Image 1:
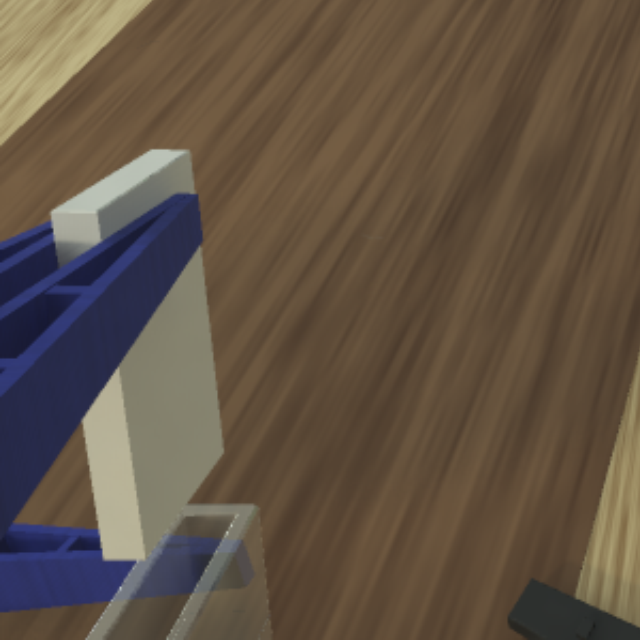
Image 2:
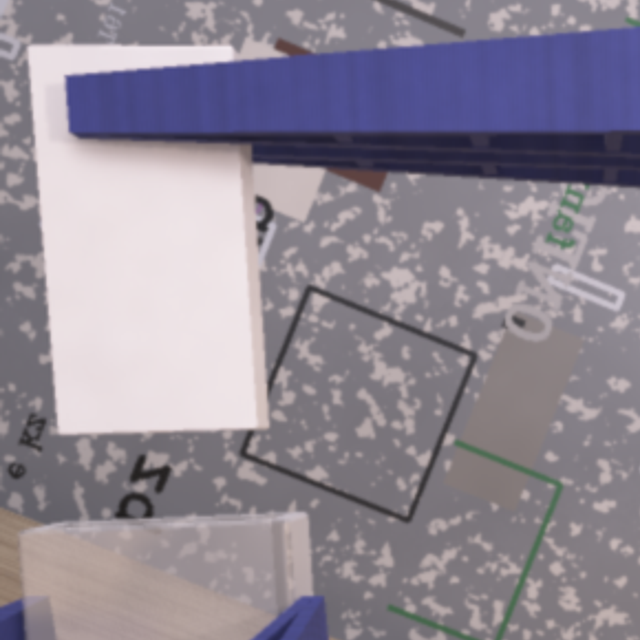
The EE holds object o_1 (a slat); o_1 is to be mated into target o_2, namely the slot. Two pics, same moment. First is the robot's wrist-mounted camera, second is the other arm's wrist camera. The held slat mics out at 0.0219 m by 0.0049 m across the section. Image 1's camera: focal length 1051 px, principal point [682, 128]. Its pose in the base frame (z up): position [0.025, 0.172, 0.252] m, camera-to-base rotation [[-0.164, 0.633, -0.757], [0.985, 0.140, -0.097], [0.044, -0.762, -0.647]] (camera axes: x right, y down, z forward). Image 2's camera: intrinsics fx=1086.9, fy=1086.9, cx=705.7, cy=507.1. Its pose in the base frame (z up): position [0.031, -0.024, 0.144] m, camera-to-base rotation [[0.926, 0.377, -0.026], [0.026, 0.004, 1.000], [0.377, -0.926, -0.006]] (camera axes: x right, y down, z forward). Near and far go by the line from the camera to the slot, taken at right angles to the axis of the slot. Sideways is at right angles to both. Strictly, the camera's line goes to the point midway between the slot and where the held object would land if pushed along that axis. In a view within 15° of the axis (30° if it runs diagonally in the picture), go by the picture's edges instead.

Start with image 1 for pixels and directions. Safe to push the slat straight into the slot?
No. Roll the slat 2.9° counterclockwise, as seen from its tail end. Then slide it straight in.
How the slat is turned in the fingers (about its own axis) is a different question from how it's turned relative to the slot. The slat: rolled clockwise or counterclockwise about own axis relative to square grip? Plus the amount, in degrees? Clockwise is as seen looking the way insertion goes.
0.0°
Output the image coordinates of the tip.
[168, 503]
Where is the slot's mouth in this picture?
[175, 572]
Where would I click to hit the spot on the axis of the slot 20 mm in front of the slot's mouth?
[157, 436]
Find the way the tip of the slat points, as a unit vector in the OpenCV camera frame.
[-0.02, 0.96, 0.28]
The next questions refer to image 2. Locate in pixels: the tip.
[166, 432]
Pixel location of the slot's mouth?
[170, 521]
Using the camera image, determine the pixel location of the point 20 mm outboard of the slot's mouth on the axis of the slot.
[158, 350]
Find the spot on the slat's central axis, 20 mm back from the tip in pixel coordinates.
[154, 259]
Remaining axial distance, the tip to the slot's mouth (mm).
10.5 mm
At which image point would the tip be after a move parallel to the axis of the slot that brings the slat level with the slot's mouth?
[173, 520]
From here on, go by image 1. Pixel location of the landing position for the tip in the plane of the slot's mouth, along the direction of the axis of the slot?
[177, 573]
